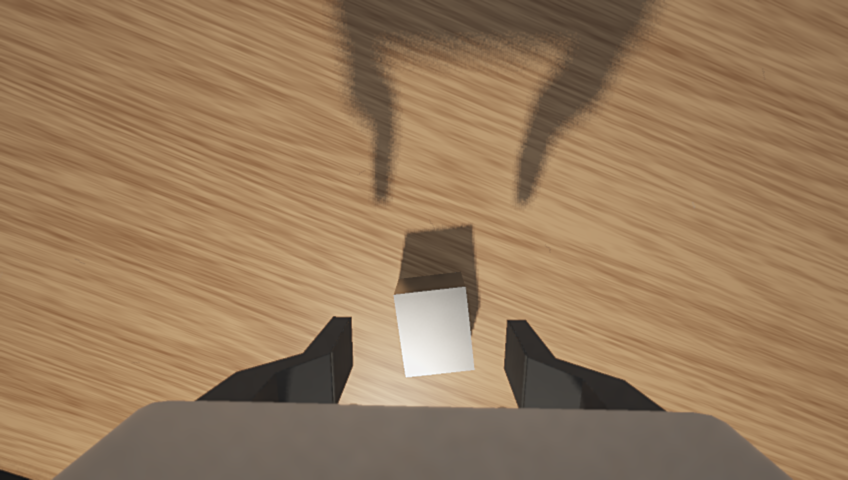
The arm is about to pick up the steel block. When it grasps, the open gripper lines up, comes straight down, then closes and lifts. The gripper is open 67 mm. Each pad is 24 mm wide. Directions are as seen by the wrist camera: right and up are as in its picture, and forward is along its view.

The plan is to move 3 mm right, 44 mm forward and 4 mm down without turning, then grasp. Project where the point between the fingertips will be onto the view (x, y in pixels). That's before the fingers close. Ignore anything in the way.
(432, 325)

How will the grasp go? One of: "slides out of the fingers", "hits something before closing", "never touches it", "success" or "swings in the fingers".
success
